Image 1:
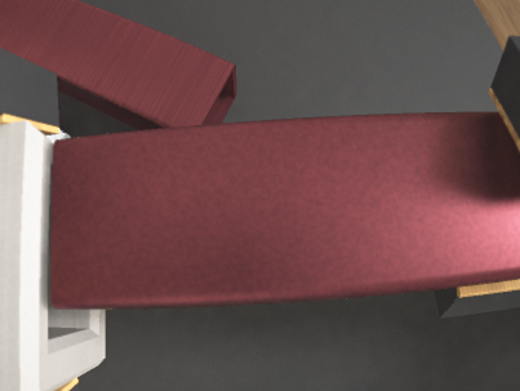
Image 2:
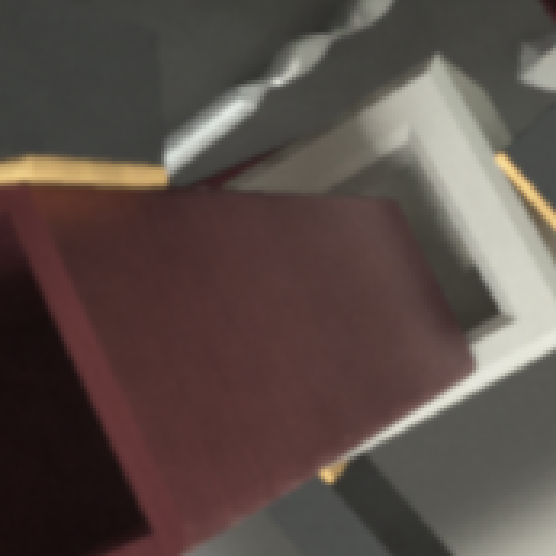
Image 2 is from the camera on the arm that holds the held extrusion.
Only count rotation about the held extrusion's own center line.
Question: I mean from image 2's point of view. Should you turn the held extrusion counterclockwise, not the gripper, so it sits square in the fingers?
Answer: No

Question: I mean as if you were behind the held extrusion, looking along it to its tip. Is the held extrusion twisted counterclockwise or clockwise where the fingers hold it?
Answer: Counterclockwise

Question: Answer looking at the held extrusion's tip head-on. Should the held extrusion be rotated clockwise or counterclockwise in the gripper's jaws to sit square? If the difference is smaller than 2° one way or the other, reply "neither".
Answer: Counterclockwise

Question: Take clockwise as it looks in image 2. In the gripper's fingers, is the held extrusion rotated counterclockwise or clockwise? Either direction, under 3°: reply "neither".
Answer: Counterclockwise
